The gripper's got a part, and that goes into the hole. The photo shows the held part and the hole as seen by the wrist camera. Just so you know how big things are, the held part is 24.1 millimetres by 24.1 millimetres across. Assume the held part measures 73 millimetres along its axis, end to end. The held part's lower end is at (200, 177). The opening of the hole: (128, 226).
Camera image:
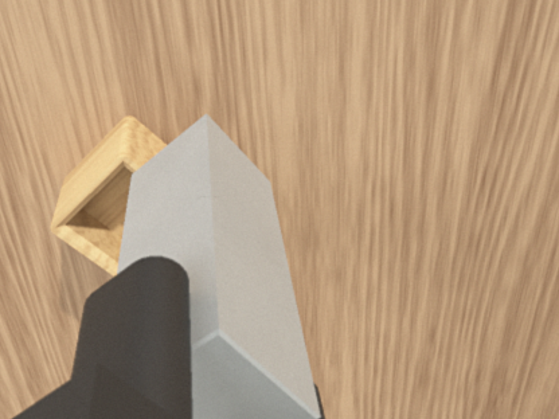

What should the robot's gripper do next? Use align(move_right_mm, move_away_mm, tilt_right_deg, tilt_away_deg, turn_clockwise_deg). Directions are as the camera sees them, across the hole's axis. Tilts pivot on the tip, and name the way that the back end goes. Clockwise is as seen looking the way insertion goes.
align(-18.2, 18.4, 1, 0, -4)

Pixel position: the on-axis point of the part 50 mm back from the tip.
(205, 312)

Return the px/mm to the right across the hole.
3.7

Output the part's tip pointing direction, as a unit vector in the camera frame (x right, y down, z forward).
[0.04, -0.57, 0.82]

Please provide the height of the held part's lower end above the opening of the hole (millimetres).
4.4 mm

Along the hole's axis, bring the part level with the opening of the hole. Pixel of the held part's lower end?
(200, 168)
